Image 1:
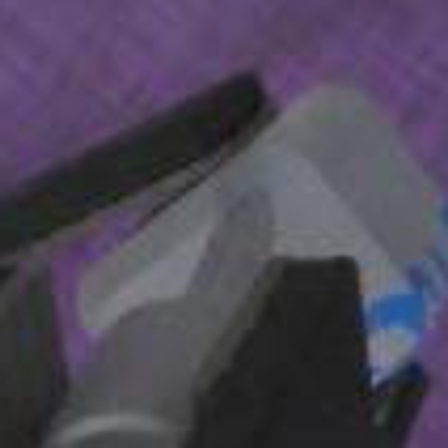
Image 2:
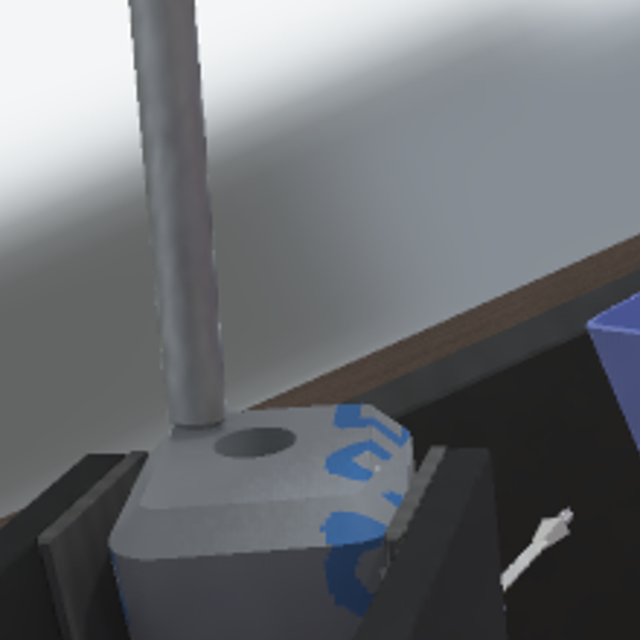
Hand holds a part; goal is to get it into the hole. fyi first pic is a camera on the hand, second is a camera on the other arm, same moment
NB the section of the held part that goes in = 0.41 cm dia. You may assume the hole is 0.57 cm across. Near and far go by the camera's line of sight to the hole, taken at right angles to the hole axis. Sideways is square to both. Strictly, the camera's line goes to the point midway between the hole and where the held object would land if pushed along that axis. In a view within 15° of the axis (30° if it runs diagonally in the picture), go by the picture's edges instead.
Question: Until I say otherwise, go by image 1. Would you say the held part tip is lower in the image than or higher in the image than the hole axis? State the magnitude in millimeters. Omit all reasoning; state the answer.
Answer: 5.4 mm higher
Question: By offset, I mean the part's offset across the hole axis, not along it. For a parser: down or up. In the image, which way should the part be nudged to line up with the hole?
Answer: down
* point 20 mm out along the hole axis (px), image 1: (178, 390)
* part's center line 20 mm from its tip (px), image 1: (216, 304)
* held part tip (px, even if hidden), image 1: (248, 226)
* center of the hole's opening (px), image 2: (255, 442)
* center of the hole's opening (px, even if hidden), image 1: (255, 298)
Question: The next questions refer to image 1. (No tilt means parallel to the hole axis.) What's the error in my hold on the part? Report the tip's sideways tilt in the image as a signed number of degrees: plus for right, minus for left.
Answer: -8°
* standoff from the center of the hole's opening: 0.4 mm
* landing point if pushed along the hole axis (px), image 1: (249, 225)
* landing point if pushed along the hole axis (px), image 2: (198, 429)
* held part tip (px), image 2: (198, 425)
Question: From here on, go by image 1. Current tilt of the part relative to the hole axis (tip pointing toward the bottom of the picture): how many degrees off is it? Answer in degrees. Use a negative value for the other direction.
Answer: 1
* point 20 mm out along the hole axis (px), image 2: (205, 153)
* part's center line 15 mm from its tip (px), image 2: (179, 212)
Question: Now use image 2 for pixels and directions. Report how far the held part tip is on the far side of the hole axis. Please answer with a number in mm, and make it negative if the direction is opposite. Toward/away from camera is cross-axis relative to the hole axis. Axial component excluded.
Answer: 4.0
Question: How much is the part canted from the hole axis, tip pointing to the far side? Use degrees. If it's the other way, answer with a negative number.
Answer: -6
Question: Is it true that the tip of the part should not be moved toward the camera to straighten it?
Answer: Yes
